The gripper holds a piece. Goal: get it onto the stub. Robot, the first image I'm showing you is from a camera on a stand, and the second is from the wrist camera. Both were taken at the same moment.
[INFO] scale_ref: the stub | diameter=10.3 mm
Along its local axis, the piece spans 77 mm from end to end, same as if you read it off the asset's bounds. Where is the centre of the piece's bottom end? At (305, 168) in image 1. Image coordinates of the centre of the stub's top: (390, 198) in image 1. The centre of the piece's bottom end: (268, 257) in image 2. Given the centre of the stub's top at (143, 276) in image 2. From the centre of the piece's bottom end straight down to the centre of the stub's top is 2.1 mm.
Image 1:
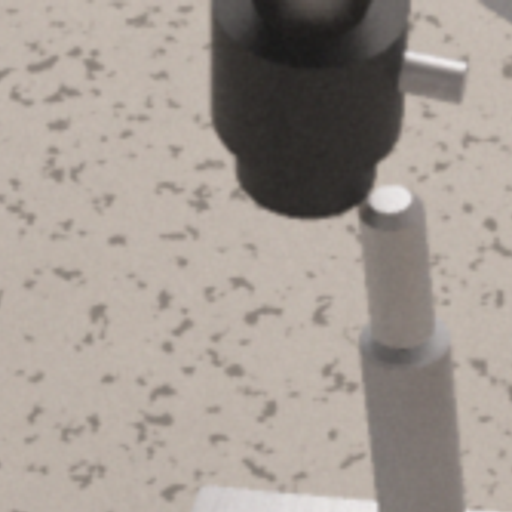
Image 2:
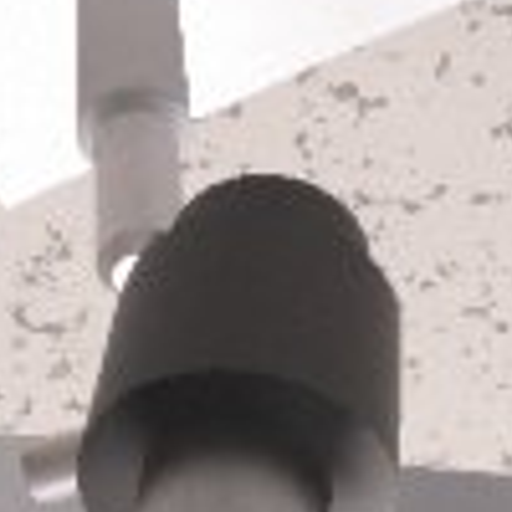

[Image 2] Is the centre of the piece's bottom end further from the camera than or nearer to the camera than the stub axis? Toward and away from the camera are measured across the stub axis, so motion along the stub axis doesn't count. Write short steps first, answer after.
Image 2: leading end at (268, 257), stub at (143, 276)
Image 1: leading end at (305, 168), stub at (390, 198)
Let g be the gap along the axis, d the offset away from image 2's camera, and s the offset to the right in image 2
s ≈ 13.5 mm
In image 2 it looks -1.3 mm out along the axis: 0.64 g + 0.77 d - 0.05 s = -1.3
In image 1 it looks -12.3 mm across the axis (right is positive): 0.61 d - 0.79 s = -12.3
Solving: g = 2.2 mm, d = -2.7 mm
=> nearer

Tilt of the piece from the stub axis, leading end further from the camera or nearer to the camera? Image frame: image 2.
further

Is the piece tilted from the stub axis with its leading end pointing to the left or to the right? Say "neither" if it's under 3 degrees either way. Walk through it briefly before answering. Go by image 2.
Leading end at (268, 257)
30 mm back along its center line: (241, 453)
If it were straight, that would be at (302, 463)
The difference has a component of 59.6 px to the left
At about 11.0 px/mm, that's 59.6 / 11.0 = 5.4 mm
Its tail end leans asin(5.4 / 30) = 10° that way, so its leading end points to the right
=> right
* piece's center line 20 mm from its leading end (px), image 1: (308, 72)
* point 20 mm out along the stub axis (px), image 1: (379, 90)
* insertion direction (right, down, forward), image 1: [-0.01, 0.65, 0.76]
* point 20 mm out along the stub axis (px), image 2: (151, 406)
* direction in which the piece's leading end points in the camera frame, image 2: [0.11, -0.71, 0.69]
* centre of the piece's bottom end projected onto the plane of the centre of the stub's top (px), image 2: (267, 245)
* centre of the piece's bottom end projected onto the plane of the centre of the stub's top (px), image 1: (307, 179)
